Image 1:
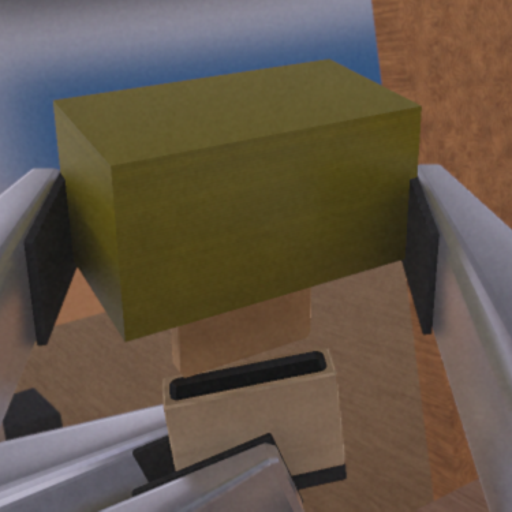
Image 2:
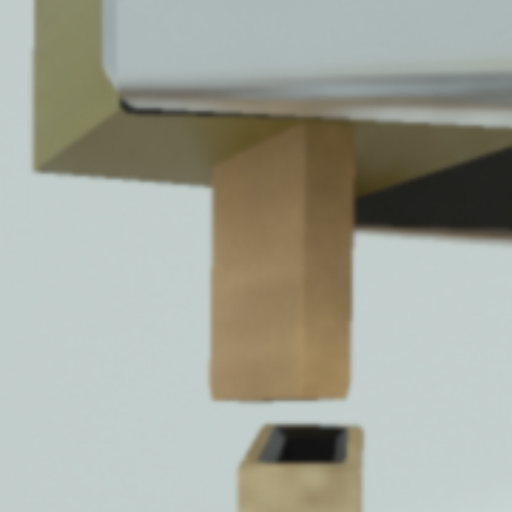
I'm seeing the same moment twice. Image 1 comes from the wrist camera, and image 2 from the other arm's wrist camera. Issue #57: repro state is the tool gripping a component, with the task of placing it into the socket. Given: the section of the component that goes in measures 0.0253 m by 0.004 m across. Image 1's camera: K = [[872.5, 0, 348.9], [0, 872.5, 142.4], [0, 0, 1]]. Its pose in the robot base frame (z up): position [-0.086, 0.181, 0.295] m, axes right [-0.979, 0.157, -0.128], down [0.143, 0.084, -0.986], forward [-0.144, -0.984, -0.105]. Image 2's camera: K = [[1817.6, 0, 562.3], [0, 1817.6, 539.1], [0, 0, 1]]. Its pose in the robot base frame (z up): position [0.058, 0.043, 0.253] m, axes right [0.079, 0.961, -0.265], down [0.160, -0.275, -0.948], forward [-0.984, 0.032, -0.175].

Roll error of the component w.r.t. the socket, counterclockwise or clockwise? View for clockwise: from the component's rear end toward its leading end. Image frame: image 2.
Counterclockwise
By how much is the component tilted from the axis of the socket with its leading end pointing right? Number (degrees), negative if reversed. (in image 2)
-1
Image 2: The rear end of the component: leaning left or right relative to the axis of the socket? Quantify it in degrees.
Right, 1 degree
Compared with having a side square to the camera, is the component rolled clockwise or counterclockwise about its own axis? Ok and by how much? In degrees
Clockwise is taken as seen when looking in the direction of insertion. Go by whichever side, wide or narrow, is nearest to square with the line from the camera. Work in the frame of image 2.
Counterclockwise, 17 degrees
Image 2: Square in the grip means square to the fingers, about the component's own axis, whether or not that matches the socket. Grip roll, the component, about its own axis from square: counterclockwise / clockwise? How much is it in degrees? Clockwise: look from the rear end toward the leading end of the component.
Counterclockwise, 27 degrees
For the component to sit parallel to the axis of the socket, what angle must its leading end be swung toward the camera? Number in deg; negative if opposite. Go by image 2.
-6
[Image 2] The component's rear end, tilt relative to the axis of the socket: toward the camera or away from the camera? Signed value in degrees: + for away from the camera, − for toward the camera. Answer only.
+6
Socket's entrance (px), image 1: (248, 374)
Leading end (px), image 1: (244, 351)
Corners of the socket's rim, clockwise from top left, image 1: (174, 381), (317, 353), (322, 367), (175, 397)
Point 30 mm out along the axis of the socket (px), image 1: (226, 224)
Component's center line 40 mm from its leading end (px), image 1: (239, 142)
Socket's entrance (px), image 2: (306, 442)
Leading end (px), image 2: (274, 400)
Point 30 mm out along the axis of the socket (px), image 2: (307, 48)
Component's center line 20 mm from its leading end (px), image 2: (279, 140)
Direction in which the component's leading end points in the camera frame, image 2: [-0.03, 1.00, 0.05]
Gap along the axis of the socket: 3.3 mm
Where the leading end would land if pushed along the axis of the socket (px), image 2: (274, 442)
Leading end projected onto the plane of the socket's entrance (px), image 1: (246, 366)
